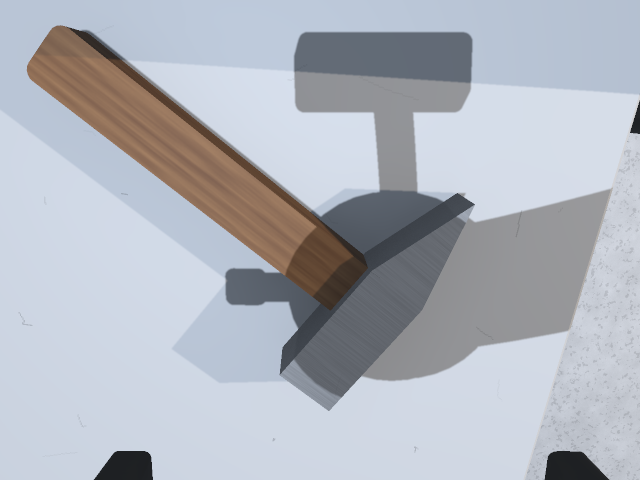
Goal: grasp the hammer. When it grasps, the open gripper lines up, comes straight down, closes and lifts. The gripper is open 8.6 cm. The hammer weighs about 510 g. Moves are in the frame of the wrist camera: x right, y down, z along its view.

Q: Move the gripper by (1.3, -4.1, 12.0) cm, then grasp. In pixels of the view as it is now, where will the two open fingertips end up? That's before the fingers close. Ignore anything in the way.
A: (265, 261) and (463, 262)

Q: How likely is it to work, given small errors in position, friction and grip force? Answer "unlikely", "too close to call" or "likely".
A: too close to call
